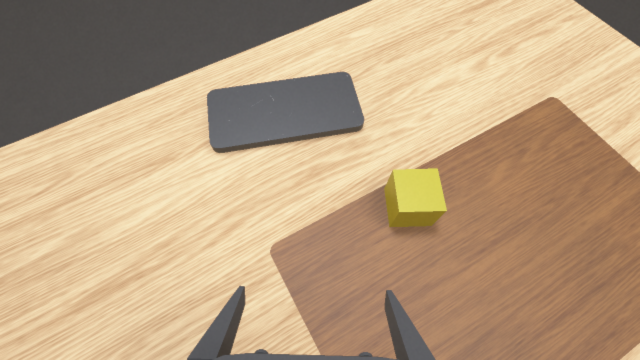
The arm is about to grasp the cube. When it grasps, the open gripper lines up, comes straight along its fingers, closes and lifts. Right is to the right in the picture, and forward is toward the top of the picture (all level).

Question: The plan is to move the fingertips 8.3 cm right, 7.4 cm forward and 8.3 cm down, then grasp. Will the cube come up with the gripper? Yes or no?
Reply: Yes

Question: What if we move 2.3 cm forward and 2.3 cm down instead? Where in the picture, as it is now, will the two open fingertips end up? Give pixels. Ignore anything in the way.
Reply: [256, 257] and [373, 260]
